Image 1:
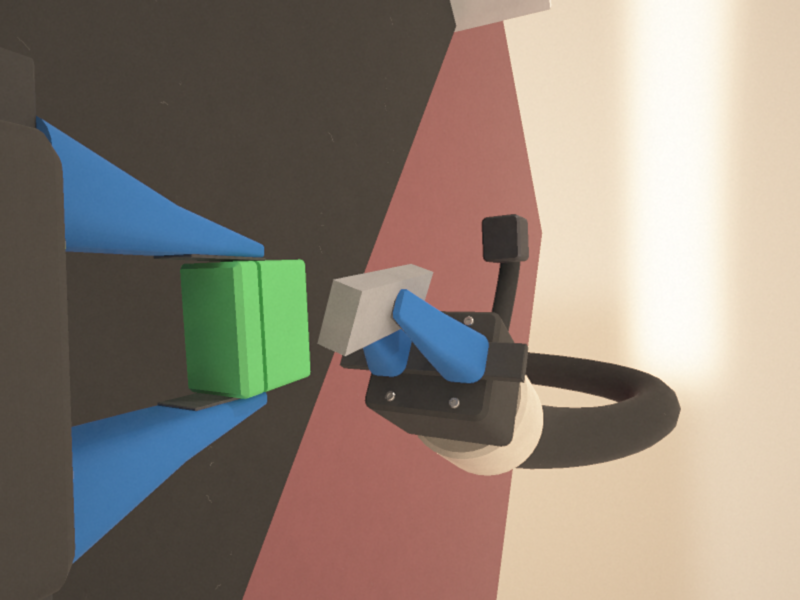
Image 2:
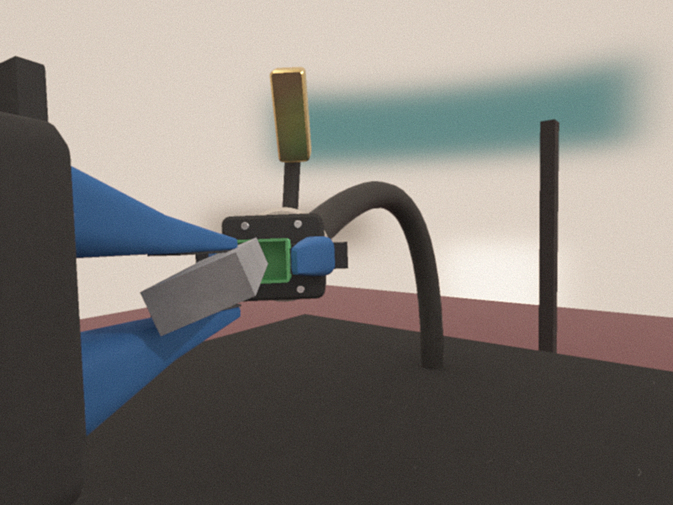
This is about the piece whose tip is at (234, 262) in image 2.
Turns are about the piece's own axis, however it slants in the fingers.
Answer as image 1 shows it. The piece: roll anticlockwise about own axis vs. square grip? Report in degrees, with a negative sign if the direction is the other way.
-21
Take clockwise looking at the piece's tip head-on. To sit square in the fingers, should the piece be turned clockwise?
no
